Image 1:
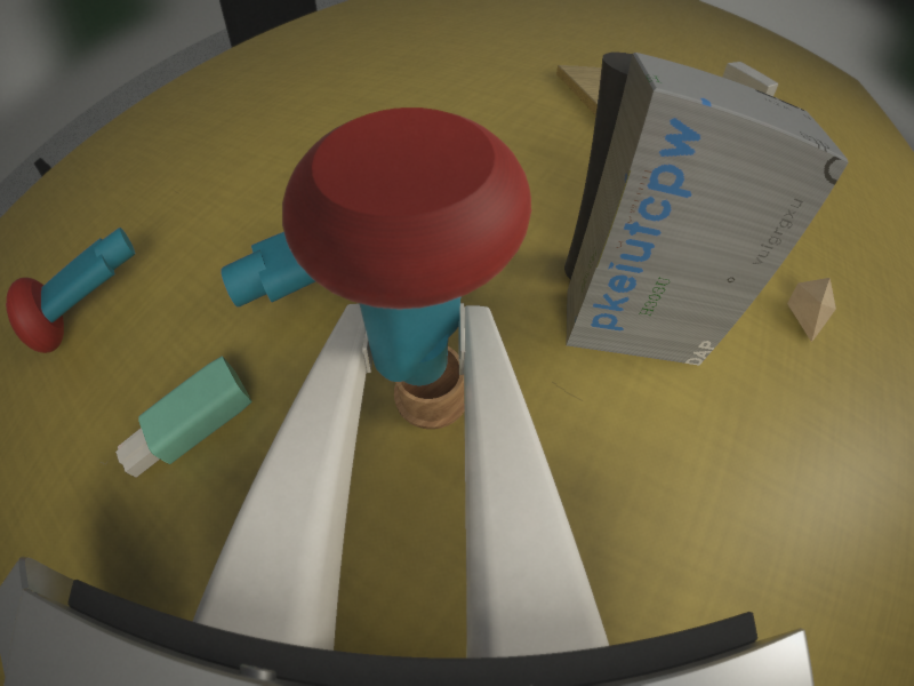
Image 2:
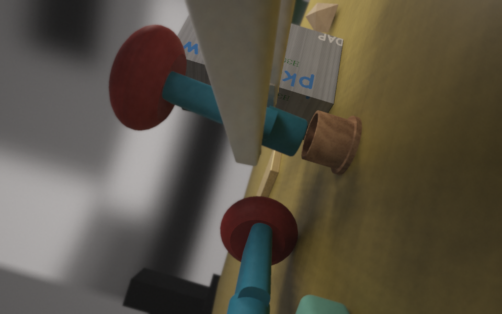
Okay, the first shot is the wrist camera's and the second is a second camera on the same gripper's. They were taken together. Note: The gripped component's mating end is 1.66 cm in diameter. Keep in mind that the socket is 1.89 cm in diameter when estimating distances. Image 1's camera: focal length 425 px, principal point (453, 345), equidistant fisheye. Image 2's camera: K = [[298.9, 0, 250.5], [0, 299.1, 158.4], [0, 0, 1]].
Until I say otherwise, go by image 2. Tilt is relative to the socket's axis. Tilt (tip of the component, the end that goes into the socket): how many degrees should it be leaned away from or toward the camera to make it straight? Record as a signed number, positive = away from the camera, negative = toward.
-2.0°

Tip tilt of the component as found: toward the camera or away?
As found, the tip is tilted 2.0° away from the camera.

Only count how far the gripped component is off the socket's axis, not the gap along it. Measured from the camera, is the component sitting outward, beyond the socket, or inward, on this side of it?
Inward

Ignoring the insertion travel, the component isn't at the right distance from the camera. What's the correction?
Move it farther from the camera.

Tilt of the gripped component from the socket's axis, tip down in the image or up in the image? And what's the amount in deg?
down, 4.8 deg

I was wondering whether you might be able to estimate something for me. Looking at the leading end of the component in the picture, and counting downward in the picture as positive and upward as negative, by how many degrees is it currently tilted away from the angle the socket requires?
+4.8°

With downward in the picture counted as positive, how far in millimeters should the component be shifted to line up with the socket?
-2.8 mm

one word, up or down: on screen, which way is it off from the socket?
down
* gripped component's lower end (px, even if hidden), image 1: (419, 361)
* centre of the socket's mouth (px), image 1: (429, 371)
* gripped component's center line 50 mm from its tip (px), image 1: (410, 252)
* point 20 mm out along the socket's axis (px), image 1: (425, 334)
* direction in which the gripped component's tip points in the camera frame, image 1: [-0.03, 0.46, 0.89]
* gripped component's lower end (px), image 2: (299, 138)
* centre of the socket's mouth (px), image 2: (309, 134)
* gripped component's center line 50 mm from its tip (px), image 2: (186, 94)
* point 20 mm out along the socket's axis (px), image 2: (264, 121)
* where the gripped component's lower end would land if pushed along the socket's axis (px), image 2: (308, 141)
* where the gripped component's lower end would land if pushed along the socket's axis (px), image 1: (420, 367)
